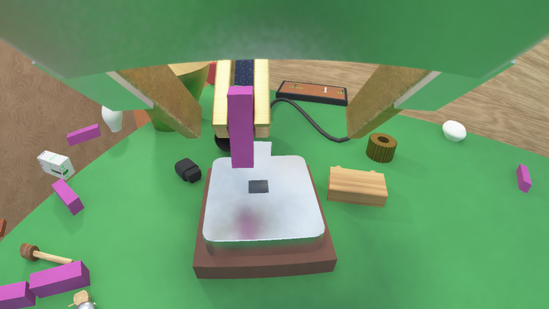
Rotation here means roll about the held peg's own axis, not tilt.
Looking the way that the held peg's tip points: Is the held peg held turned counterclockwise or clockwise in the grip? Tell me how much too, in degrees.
0°
